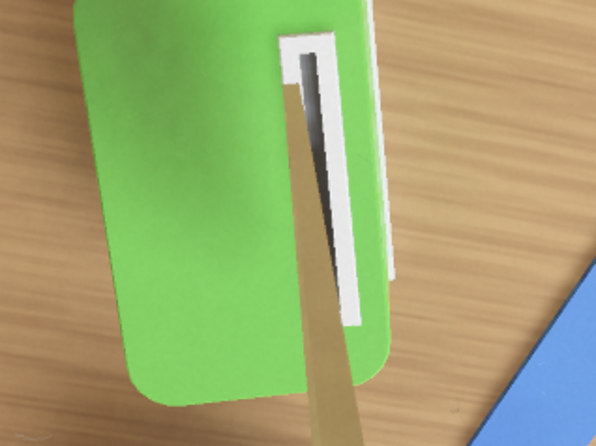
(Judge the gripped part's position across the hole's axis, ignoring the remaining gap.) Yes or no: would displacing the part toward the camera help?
Yes
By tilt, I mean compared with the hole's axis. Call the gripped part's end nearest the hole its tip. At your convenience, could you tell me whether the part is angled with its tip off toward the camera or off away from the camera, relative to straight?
Away
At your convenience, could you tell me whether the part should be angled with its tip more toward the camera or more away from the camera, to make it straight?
Toward
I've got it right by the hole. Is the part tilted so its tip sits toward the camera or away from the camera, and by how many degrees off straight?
Tip away from the camera, 2°
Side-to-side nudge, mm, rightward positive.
2 mm
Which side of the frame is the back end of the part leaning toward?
Right
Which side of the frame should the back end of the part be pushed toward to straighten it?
Left
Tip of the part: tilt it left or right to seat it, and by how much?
Right by 7°
